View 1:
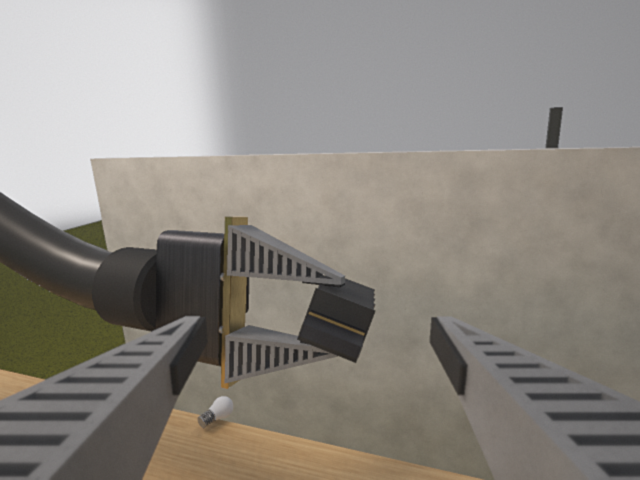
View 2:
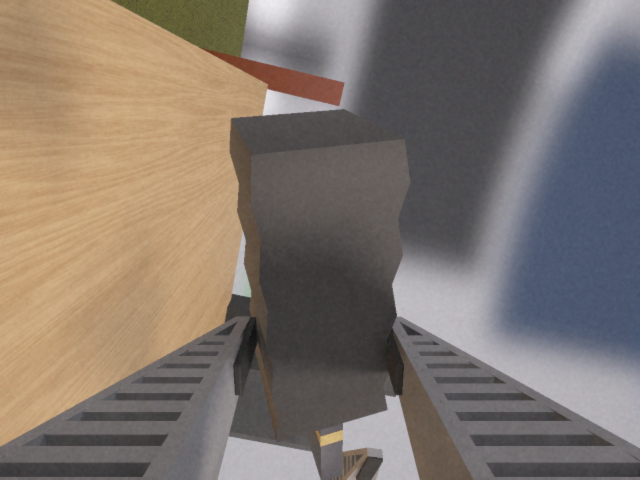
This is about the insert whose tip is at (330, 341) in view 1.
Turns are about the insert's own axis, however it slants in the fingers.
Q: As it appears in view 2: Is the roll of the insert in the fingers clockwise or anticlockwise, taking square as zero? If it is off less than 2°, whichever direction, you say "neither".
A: Anticlockwise
